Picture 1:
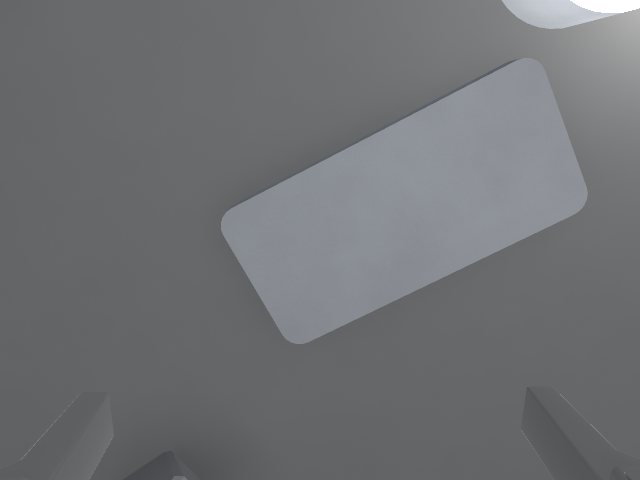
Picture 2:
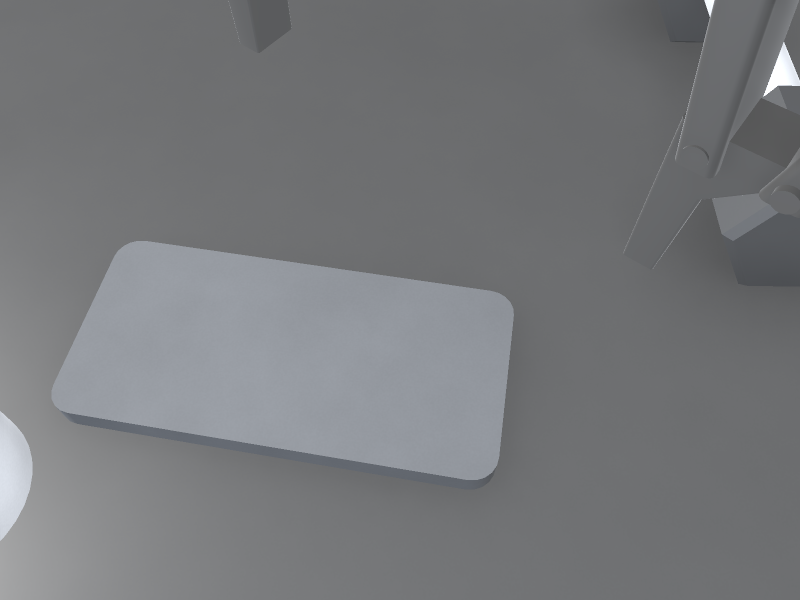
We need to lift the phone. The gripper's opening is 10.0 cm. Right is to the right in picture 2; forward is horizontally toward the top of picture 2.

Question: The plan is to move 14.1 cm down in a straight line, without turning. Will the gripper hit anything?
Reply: Yes
